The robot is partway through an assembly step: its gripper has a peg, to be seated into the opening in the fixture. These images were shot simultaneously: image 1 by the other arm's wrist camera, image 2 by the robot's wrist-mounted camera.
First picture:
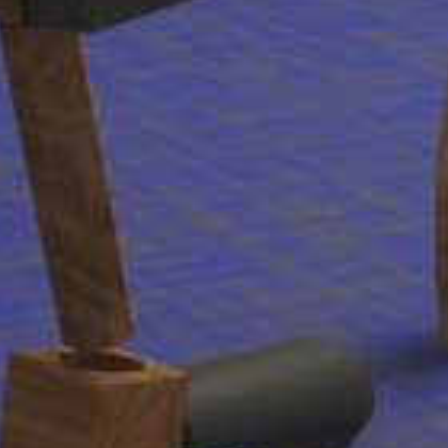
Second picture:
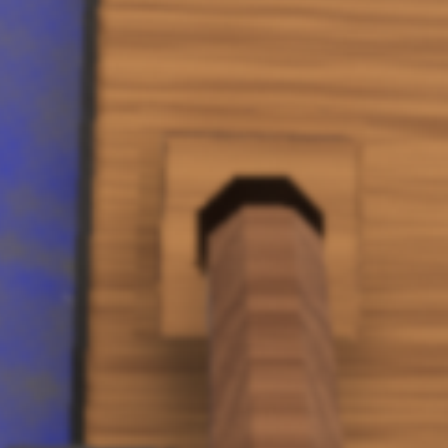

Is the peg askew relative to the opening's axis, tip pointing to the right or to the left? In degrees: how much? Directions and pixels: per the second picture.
right, 1 deg

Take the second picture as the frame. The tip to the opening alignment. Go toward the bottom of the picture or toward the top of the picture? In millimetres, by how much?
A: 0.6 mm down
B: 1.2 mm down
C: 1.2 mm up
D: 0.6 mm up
C

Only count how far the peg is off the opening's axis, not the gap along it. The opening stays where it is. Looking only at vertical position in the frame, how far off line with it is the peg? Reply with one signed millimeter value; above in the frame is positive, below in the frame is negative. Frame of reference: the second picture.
-1.2 mm

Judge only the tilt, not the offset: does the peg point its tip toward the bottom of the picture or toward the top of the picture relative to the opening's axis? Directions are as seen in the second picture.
up

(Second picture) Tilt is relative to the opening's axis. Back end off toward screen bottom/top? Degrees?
Toward screen bottom, 24°

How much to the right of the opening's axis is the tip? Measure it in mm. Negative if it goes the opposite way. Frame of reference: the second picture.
+0.3

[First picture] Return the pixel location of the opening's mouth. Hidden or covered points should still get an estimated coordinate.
(100, 360)

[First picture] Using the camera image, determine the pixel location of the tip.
(99, 333)

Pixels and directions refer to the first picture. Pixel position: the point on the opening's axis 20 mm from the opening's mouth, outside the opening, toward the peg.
(121, 200)

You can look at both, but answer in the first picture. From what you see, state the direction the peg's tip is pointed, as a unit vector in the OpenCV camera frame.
[0.14, 0.89, 0.44]

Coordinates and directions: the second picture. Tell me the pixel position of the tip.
(265, 258)

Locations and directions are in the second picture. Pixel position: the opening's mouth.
(259, 239)

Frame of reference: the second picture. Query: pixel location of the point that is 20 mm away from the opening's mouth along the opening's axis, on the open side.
(271, 260)

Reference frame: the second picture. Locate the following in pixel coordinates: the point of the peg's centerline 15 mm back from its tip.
(270, 357)

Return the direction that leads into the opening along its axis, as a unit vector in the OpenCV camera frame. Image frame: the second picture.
[-0.06, 0.08, 0.99]

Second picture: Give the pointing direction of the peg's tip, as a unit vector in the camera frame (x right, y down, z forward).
[-0.04, -0.32, 0.95]

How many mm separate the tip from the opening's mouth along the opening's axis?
3.7 mm

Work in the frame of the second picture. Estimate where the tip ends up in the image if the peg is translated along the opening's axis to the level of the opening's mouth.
(263, 255)

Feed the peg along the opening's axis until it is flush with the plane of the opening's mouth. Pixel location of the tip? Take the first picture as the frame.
(95, 362)

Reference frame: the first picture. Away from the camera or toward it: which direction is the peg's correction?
Away from the camera.

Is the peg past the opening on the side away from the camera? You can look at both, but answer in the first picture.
No
